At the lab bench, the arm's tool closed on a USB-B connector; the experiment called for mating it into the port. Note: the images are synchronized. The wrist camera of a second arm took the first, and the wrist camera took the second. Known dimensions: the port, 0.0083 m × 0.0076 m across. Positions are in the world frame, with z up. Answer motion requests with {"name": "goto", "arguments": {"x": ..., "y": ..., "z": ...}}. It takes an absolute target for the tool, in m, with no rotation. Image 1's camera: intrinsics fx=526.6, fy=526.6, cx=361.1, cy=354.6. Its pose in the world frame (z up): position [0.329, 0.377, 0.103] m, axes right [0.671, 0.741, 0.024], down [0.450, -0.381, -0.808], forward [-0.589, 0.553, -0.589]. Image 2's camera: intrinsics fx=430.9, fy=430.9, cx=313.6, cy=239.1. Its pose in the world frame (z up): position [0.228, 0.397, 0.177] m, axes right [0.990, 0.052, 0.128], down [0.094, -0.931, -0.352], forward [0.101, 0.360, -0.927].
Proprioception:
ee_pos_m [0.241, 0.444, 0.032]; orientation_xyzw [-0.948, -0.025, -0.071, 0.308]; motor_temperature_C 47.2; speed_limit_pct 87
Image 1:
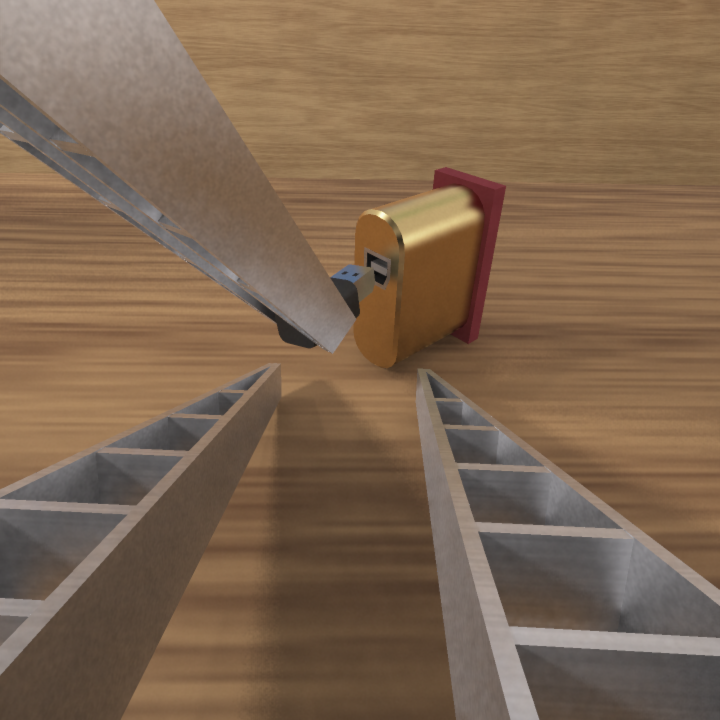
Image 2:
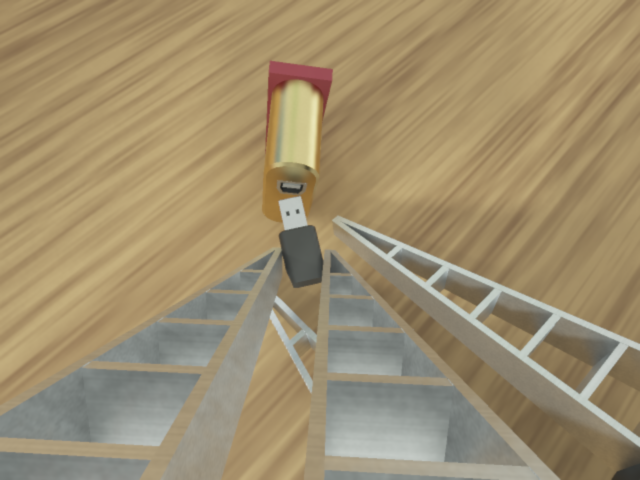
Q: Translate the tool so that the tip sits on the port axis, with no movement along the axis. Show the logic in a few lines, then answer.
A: Now at [0.241, 0.444, 0.032]
Move by [0.000, 0.000, 0.001]
x: 0.241 + 0.000 = 0.241
y: 0.444 + 0.000 = 0.444
z: 0.032 + 0.001 = 0.033
Final answer: {"name": "goto", "arguments": {"x": 0.241, "y": 0.444, "z": 0.033}}
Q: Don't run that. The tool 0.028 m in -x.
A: {"name": "goto", "arguments": {"x": 0.213, "y": 0.444, "z": 0.032}}
